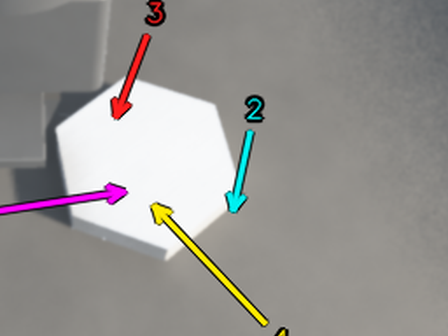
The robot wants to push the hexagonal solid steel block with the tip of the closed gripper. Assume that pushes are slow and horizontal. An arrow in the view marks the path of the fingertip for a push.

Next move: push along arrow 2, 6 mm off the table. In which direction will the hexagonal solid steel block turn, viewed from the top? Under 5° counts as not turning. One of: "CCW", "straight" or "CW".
CW
